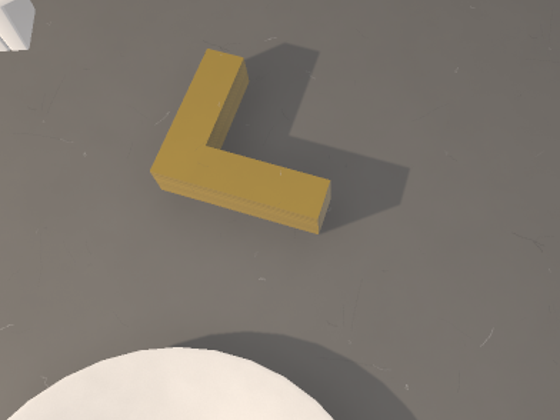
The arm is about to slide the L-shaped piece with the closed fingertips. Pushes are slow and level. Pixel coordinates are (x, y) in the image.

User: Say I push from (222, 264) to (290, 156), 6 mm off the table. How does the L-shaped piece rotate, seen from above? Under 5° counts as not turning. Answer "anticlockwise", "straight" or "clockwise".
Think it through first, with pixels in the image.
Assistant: In the image, it goes mostly up.
The center of mass is at (229, 153). Projected to the push's height, it's at (232, 159).
The push's line passes right of the center of mass.
Pushing up, right of the center of mass, turns it counterclockwise.
Answer: anticlockwise
